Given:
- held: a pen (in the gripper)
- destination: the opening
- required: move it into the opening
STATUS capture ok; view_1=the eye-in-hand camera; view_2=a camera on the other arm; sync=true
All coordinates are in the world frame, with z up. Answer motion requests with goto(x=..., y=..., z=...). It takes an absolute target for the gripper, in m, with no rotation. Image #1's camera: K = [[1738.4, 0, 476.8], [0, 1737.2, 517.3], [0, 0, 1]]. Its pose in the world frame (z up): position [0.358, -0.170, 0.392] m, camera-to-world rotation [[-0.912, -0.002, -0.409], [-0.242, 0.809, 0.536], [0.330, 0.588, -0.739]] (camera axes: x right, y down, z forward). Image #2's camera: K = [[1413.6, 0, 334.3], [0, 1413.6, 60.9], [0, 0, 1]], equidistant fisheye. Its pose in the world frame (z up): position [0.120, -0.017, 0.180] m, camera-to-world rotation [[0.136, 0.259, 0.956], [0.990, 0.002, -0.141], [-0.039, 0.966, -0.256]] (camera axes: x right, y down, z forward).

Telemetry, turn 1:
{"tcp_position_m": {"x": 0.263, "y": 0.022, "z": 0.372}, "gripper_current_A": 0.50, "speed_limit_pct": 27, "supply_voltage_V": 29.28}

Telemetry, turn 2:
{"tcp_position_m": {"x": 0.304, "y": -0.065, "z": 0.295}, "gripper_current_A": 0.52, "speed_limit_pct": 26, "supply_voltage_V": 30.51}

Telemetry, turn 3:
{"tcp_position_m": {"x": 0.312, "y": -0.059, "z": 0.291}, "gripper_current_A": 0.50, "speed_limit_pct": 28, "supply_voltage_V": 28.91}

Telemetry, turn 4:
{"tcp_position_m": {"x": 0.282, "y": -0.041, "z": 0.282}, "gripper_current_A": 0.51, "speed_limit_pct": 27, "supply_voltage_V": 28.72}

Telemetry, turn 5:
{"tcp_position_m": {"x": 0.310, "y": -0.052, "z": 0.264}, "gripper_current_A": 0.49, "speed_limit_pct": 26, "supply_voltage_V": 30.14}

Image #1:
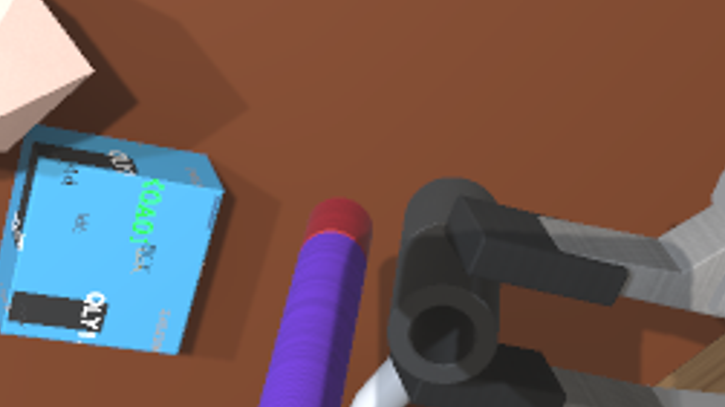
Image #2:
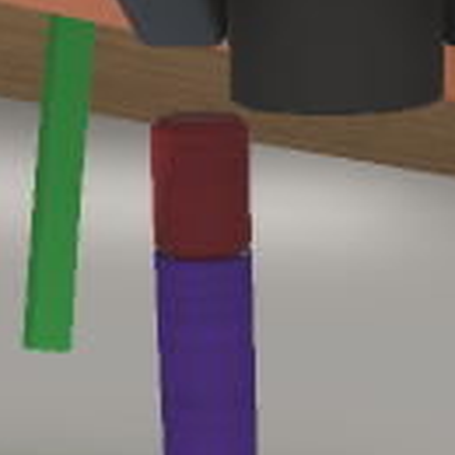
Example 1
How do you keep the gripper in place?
goto(x=0.310, y=-0.052, z=0.264)
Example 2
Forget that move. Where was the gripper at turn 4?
{"x": 0.282, "y": -0.041, "z": 0.282}
